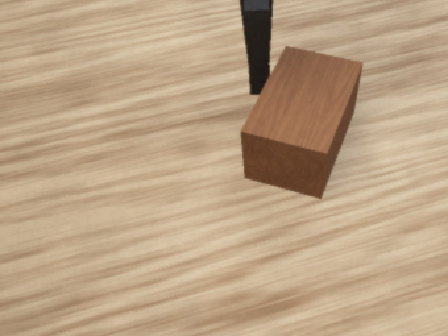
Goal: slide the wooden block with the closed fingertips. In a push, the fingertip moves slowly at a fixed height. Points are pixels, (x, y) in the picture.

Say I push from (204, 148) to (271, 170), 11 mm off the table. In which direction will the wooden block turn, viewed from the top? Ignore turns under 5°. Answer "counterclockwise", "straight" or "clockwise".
counterclockwise
